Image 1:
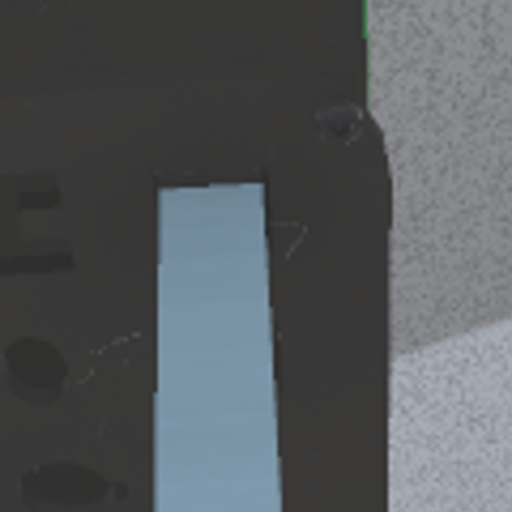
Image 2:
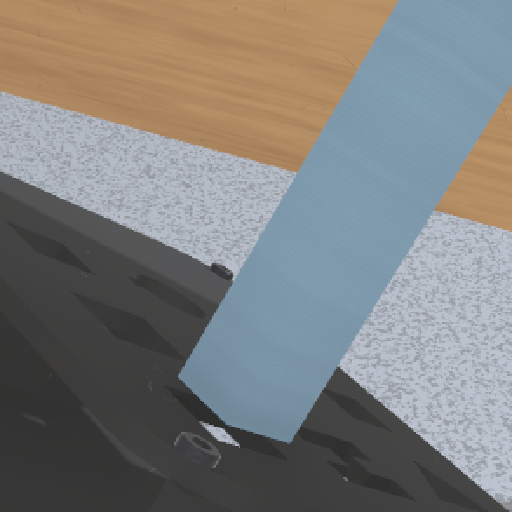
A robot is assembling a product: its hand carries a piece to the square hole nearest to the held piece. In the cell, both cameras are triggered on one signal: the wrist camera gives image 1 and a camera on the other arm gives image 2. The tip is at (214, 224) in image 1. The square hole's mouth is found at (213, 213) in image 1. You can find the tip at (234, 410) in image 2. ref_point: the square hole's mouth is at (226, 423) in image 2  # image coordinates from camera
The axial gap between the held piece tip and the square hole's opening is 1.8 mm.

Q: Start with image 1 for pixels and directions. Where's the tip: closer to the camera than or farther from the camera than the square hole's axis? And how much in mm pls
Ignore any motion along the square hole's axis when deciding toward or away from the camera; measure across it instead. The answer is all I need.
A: 0.0 mm
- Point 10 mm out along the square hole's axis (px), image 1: (214, 277)
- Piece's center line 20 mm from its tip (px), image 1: (217, 361)
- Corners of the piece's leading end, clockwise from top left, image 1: (160, 189), (261, 183), (267, 257), (170, 263)
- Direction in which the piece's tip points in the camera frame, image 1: [-0.03, -0.70, 0.71]
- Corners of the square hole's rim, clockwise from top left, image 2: (168, 387), (234, 409), (284, 458), (218, 438)
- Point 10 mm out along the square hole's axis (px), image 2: (270, 350)
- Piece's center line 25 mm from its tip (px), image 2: (346, 223)
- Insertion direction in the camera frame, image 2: [-0.53, 0.82, 0.21]
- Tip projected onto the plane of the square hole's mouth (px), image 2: (226, 423)
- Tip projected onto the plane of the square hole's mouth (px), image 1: (214, 212)
